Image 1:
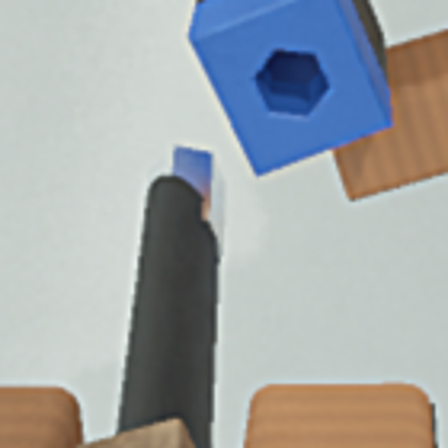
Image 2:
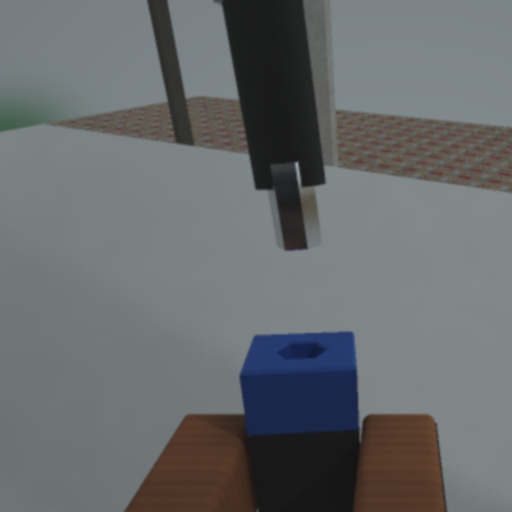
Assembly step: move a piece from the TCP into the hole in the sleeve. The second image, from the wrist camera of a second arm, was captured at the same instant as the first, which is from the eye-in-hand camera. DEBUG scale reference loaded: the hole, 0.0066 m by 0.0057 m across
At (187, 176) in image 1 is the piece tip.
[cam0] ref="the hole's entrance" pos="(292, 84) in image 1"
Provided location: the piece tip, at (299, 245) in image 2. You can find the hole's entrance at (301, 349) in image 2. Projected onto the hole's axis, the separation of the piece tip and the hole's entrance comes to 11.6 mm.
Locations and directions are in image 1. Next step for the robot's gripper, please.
Swing the piece's rear end 3° left and 3° closer to the camera, pivoting on its tip. Roll it 6° counterclockwise, as seen from its rear end. Move the piece 7.4 mm right and 4.3 mm closer to the camera. Then push it straight in.
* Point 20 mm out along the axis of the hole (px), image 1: (285, 187)
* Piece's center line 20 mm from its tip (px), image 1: (175, 320)
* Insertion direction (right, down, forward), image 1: [-0.05, -0.52, 0.85]
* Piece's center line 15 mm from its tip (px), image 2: (281, 124)
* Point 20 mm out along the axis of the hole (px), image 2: (287, 187)
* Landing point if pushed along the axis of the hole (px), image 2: (306, 327)
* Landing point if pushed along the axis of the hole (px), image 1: (199, 117)
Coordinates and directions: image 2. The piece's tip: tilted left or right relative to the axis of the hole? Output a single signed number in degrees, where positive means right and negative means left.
+4
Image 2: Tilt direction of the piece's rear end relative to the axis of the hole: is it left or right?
Left
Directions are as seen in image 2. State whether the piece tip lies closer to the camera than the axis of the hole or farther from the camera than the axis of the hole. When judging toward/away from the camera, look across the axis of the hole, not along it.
Farther
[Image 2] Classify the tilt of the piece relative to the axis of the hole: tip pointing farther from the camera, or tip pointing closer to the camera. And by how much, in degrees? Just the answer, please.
1° farther
